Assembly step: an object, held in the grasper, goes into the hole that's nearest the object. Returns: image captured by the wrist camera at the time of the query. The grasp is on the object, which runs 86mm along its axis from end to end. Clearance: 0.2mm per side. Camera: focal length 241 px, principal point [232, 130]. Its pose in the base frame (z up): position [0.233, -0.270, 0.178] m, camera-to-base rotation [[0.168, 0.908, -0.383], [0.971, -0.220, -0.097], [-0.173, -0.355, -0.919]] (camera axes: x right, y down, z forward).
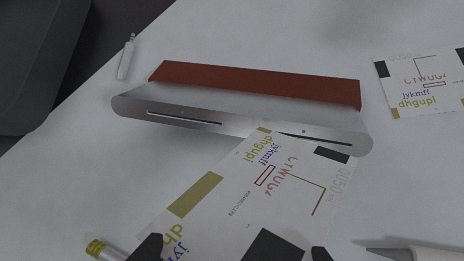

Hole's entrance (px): [302, 137]
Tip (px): [303, 141]
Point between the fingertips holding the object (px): [235, 251]
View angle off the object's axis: 37°
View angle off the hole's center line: 26°
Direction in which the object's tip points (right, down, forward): [0.58, -0.45, 0.68]
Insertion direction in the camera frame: [0.29, -0.41, 0.86]
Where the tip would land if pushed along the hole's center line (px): [304, 130]

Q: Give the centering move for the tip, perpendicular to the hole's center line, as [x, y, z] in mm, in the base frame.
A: [3.0, -1.7, -3.5]

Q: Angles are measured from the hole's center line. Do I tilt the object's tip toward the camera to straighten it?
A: No.

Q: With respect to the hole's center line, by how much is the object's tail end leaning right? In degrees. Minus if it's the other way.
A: -19

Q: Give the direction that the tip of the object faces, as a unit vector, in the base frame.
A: [-0.57, 0.59, -0.57]

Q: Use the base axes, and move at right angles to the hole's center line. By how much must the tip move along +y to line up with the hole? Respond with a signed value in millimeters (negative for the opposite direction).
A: -2

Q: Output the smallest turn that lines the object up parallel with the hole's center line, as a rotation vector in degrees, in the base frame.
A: [-15, -2, 13]

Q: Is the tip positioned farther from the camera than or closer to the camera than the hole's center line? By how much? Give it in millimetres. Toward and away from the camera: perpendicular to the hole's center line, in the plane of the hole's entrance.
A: Closer, 5 mm

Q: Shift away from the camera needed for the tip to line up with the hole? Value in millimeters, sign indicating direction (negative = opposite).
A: 5
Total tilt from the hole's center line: 20°
